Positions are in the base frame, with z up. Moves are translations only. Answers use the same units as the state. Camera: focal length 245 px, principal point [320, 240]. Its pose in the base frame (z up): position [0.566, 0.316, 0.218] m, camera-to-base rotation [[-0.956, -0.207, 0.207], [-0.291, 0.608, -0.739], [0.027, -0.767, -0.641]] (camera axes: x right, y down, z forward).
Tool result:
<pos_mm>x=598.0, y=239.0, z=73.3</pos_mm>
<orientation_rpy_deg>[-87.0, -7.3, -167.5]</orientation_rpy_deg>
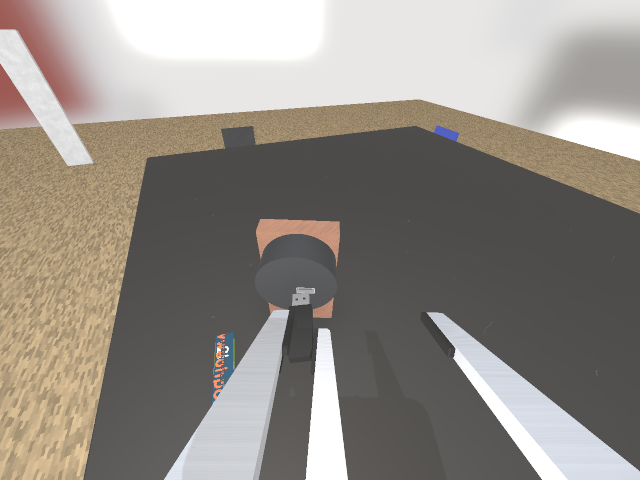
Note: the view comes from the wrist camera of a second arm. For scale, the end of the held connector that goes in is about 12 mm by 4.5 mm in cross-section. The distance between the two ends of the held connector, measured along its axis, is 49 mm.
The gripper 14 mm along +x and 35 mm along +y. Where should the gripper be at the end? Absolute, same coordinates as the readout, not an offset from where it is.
x=612.0, y=274.0, z=73.3
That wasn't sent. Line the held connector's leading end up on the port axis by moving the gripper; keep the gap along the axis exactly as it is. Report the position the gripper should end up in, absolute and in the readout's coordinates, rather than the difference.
x=594.9, y=238.1, z=76.1
